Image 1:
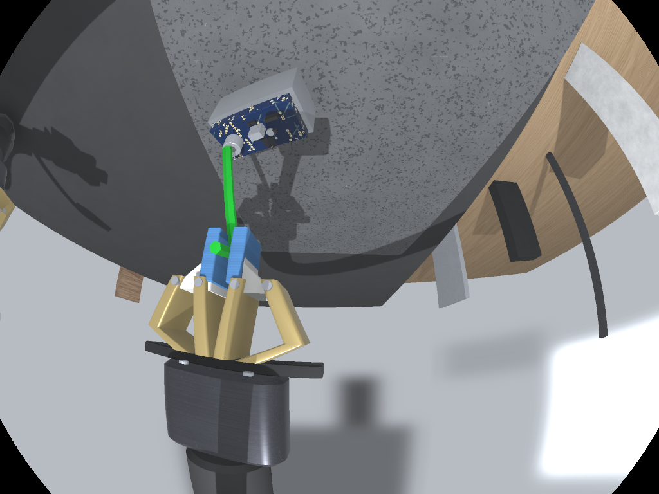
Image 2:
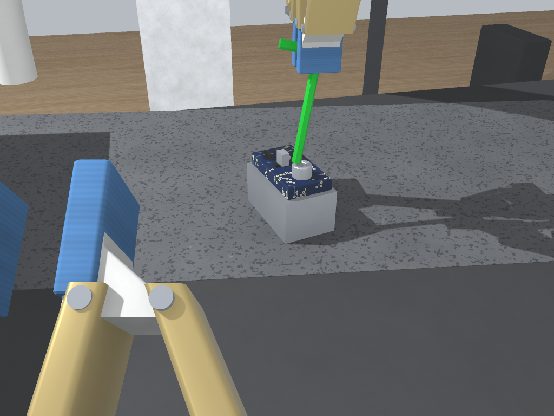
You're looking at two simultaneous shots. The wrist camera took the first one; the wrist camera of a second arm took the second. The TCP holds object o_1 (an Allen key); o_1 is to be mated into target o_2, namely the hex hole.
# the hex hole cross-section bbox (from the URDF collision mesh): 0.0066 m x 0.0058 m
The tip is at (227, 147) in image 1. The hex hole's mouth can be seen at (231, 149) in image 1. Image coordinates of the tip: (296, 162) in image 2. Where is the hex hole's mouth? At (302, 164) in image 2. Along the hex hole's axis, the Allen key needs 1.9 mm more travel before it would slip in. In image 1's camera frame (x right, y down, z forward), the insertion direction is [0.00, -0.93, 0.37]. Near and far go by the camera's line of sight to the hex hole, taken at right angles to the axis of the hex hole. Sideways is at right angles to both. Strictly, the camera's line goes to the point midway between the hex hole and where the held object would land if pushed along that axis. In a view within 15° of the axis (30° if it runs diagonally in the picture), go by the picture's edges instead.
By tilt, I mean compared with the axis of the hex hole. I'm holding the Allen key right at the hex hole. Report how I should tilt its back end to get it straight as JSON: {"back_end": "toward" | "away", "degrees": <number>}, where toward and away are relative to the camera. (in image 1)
{"back_end": "toward", "degrees": 4}
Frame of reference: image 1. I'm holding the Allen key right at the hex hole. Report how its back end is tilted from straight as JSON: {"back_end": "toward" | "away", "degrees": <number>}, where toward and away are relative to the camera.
{"back_end": "away", "degrees": 4}
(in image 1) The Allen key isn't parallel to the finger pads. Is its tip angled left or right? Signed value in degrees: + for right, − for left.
-12
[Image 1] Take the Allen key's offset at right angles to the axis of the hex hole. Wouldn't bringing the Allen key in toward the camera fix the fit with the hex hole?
No
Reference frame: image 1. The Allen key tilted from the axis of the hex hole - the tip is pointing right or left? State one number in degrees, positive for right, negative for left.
-17
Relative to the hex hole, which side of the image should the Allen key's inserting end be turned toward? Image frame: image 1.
Right
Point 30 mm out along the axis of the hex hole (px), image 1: (219, 186)
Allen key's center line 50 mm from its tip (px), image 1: (231, 220)
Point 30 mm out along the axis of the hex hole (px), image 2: (303, 120)
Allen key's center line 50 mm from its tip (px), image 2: (311, 84)
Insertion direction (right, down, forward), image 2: [0.00, 0.85, 0.52]
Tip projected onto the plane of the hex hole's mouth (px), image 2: (296, 165)
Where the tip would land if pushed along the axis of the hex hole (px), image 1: (228, 145)
